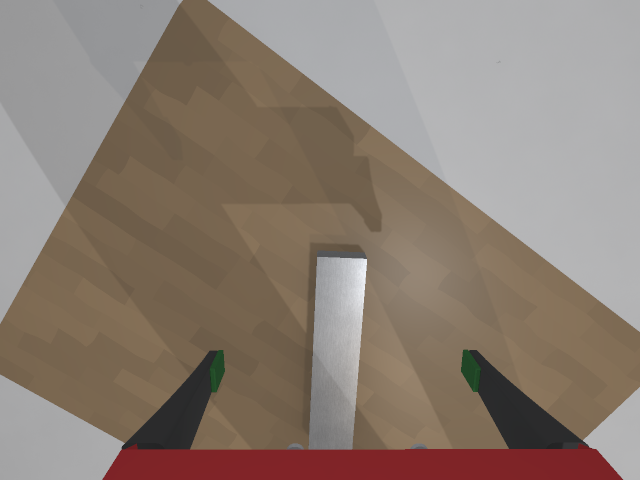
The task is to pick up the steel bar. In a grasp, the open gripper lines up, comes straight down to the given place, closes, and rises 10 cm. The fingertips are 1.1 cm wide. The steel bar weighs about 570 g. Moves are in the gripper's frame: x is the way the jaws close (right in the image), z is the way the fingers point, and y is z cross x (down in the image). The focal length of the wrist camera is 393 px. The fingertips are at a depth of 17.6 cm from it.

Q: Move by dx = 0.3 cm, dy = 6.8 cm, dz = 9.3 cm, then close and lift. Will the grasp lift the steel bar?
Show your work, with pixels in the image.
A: Open fingertips: [265, 372] and [412, 372]
Their height above the table: 0.9 cm
Way in: clear.
The fingers overlap it by 0.6 cm from their tips.
Width at the pads: 3.2 cm
Once gripped, the pads press on it head-on.
Weight: about 570 g
Center of mass: [335, 356], 1.2 cm horizontally from the middle of where it's gripped
The pads can hold that.
Answer: Yes

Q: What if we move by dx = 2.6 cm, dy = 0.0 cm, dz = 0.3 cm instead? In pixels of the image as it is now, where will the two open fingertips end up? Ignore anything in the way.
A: [282, 356] and [515, 355]

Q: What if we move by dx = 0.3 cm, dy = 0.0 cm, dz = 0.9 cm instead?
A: [234, 349] and [460, 349]

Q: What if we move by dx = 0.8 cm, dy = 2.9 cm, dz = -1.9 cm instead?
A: [236, 446] and [489, 446]

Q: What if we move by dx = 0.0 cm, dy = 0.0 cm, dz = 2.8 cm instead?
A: [237, 330] and [442, 330]
